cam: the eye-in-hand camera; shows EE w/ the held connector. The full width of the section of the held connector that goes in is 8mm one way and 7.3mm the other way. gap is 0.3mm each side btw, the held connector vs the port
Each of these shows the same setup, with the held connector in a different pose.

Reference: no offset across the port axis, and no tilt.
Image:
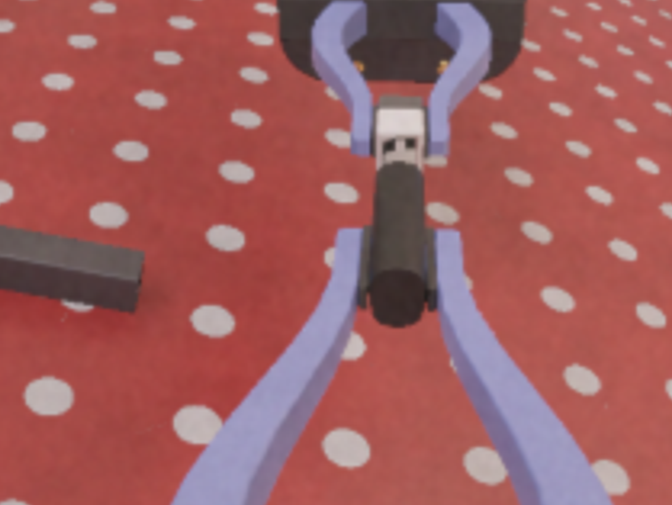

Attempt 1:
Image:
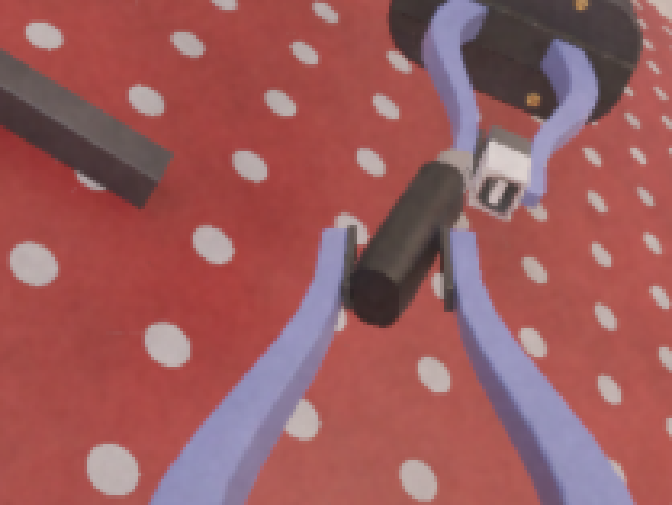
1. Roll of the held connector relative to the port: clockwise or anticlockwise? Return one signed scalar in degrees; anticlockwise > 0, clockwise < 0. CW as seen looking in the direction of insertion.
20

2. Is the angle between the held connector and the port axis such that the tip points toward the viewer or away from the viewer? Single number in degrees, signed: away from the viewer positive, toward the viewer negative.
-2

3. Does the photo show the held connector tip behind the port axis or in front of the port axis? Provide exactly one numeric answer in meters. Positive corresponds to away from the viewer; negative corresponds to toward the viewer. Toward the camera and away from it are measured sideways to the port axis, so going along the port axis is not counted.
-0.0066

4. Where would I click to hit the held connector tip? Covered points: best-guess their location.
[456, 164]

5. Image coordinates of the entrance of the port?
[497, 194]

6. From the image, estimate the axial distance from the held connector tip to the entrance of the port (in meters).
0.0016 m

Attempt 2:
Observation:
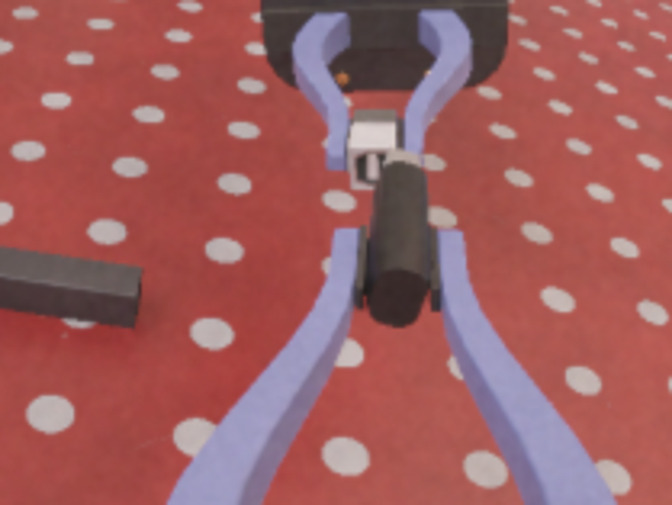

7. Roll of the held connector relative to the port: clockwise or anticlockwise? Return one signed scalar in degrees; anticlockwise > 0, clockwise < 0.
-18

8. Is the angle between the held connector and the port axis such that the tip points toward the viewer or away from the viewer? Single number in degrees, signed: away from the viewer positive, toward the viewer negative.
0

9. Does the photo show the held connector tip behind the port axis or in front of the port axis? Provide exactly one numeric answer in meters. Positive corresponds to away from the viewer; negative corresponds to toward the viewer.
-0.0040

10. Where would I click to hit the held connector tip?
[399, 165]

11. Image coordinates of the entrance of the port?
[372, 168]

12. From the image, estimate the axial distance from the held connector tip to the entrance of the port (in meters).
0.0056 m

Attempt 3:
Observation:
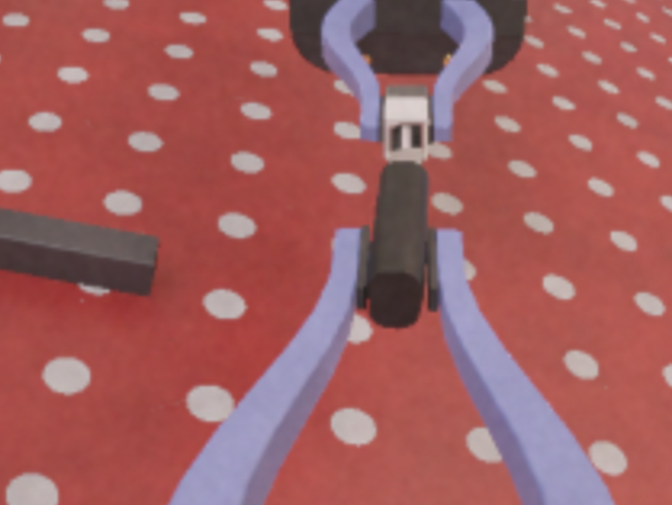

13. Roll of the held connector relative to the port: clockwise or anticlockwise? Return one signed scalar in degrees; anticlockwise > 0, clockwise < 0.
0

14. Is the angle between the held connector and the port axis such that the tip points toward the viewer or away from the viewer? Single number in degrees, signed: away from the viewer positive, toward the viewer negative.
-1

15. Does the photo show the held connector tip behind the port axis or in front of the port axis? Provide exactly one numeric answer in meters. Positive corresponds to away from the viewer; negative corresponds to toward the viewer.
-0.0031

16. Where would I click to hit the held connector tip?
[406, 163]

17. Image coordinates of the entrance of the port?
[405, 139]

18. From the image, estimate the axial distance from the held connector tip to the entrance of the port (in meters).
0.0197 m

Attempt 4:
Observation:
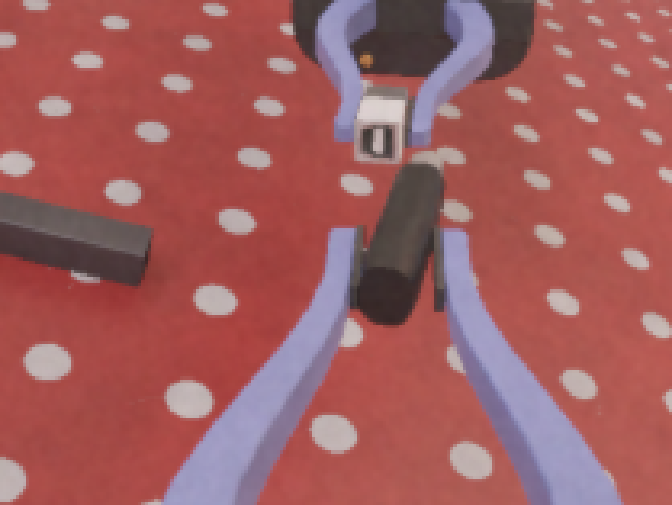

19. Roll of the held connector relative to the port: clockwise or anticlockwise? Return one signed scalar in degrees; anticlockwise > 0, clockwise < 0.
1

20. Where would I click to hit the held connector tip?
[428, 166]

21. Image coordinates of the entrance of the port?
[377, 141]

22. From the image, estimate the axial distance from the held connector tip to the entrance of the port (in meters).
0.0113 m

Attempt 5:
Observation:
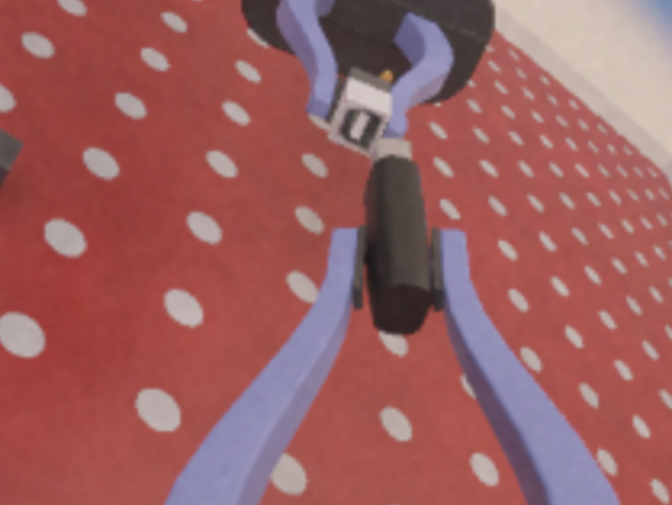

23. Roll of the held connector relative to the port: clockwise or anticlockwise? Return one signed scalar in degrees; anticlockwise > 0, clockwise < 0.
8

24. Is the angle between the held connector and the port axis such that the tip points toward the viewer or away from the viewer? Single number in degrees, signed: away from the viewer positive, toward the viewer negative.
-9

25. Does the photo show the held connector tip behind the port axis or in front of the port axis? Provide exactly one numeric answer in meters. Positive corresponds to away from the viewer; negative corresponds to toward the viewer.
0.0045

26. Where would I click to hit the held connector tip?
[389, 152]

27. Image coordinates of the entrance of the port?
[359, 127]

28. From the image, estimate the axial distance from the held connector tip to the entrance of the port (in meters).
0.0032 m

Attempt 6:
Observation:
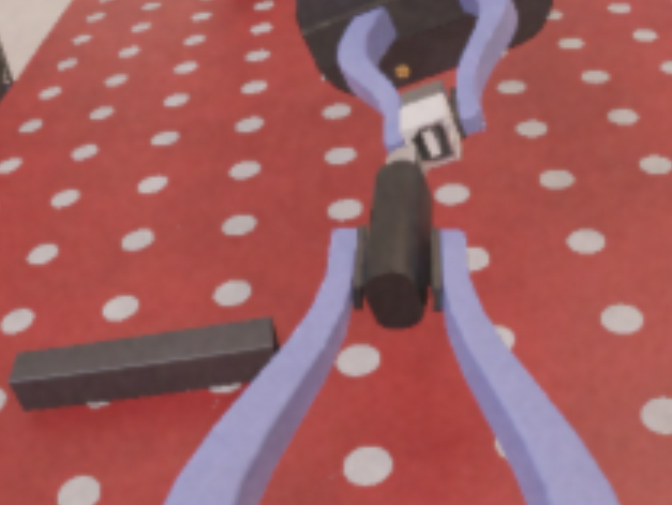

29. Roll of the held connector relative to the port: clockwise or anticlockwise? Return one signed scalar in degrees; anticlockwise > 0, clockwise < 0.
-2

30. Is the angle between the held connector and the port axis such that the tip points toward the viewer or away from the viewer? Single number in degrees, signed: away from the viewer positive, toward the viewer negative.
-2

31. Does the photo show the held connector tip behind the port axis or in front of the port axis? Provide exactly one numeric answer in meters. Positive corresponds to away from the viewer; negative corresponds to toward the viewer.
0.0039

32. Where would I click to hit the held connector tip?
[406, 161]

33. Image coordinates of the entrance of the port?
[431, 144]

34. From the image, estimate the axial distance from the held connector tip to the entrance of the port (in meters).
0.0006 m

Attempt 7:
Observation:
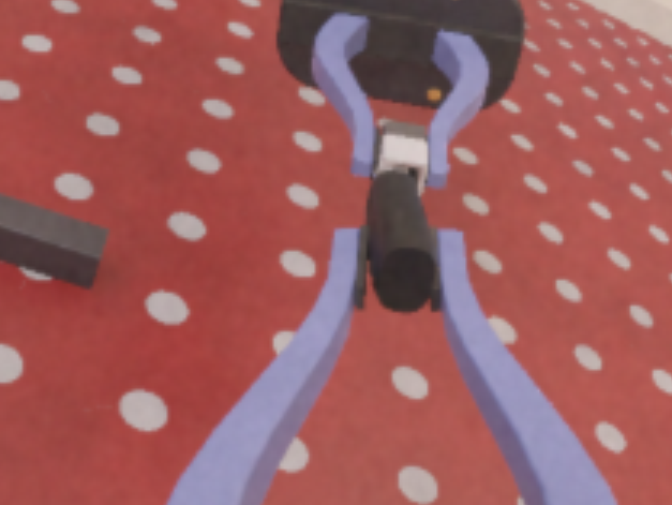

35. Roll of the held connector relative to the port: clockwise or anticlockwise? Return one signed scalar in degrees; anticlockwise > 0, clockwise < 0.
-2

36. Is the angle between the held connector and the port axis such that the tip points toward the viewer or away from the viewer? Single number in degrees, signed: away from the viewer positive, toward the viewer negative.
9

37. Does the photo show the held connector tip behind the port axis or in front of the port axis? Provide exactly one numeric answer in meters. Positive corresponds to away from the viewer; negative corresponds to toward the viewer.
-0.0032

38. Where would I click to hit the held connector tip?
[387, 183]

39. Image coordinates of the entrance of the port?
[401, 181]

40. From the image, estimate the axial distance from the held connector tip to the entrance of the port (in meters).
0.0073 m
